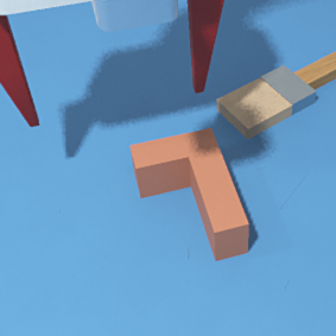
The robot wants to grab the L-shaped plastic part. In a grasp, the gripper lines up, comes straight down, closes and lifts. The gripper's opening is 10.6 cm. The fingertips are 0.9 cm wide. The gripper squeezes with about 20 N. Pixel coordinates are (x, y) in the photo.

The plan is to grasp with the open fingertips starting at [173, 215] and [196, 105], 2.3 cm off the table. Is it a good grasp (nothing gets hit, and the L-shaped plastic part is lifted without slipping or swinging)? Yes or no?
Yes
